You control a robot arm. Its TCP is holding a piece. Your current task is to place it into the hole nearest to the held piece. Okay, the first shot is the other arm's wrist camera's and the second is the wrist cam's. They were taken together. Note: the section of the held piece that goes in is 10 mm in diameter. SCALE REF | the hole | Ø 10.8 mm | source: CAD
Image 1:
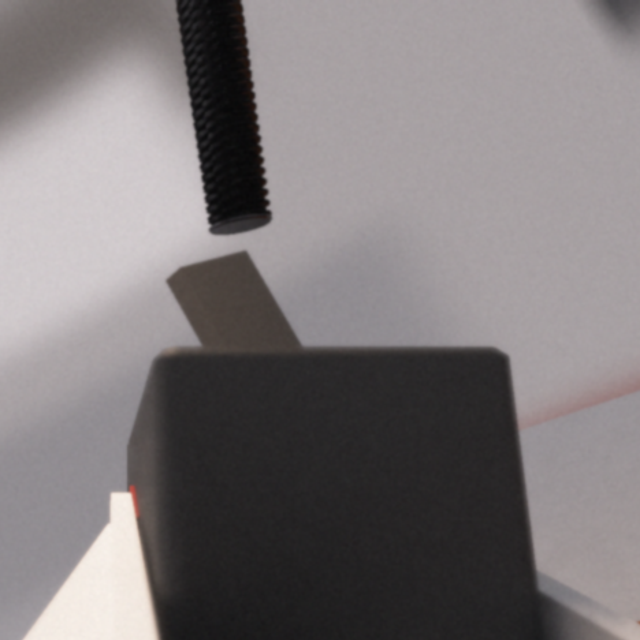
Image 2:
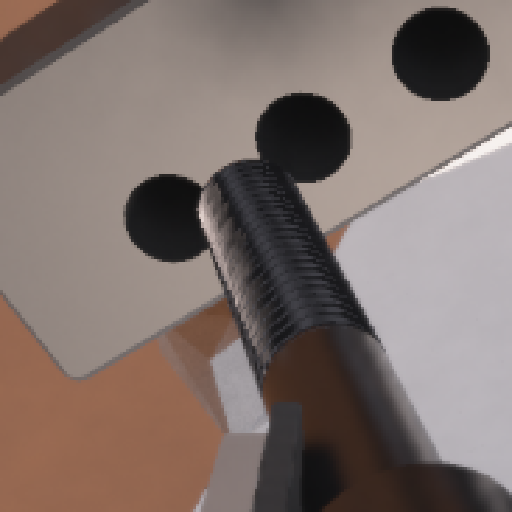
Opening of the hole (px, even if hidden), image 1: [218, 406]
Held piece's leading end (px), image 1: [240, 227]
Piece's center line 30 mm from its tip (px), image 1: [212, 28]
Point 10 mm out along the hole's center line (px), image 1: [215, 339]
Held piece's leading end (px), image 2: [248, 205]
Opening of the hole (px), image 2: [303, 138]
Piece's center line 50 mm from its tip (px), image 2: [376, 495]
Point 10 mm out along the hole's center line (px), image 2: [296, 170]
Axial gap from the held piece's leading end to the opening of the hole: 28 mm
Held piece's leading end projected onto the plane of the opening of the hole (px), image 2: [275, 108]
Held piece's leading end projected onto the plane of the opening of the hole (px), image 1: [248, 407]

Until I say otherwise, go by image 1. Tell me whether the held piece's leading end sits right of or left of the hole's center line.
Right

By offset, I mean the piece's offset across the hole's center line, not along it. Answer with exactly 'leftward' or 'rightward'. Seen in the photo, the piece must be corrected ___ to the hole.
leftward

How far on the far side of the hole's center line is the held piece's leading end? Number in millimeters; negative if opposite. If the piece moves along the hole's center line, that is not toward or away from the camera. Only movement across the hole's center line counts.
2

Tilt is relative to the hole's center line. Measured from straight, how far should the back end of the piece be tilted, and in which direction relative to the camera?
14°, away from the camera

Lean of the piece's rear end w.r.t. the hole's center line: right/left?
Left

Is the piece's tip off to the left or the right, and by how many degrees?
The right, 6°

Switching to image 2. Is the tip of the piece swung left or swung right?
It's swung left.

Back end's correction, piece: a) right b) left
b
